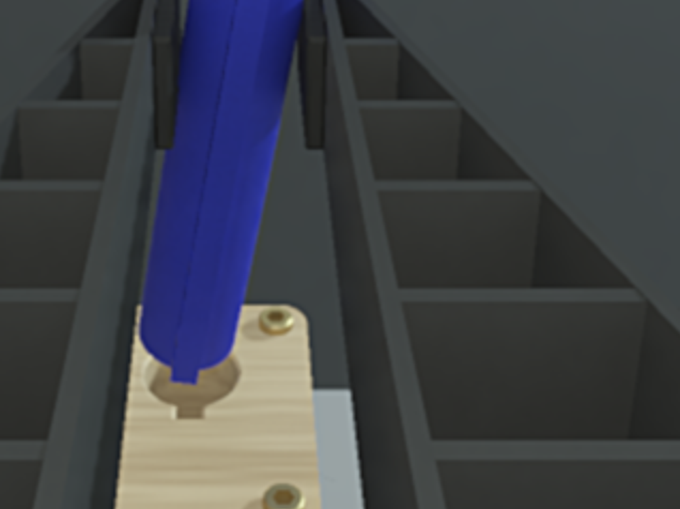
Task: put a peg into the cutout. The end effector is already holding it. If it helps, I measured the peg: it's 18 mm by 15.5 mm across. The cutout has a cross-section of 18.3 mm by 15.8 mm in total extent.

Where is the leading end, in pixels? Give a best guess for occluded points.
x=185, y=336

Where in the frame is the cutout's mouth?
x=191, y=371

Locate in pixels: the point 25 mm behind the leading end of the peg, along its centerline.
x=207, y=215

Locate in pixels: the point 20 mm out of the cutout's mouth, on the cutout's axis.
x=189, y=272

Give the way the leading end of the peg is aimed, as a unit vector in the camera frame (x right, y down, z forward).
[-0.15, 0.87, 0.46]

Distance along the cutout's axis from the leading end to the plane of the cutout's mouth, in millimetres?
13.2 mm

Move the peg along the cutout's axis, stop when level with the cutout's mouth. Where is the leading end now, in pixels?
x=187, y=403

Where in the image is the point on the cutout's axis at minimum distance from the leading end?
x=189, y=306

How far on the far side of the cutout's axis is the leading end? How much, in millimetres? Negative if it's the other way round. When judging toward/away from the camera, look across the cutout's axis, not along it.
-7.5

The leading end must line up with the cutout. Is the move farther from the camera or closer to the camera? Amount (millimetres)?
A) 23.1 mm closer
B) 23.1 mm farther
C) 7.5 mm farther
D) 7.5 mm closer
C

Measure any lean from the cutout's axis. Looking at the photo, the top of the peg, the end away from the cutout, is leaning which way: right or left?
right

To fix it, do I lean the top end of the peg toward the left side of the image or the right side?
Left side

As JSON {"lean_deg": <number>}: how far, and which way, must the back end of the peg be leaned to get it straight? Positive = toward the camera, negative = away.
{"lean_deg": -7}

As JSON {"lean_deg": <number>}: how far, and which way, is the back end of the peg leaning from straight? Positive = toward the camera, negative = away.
{"lean_deg": 7}

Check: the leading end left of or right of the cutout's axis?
left

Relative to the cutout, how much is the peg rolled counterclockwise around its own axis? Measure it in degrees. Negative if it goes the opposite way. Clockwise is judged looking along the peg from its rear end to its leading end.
0
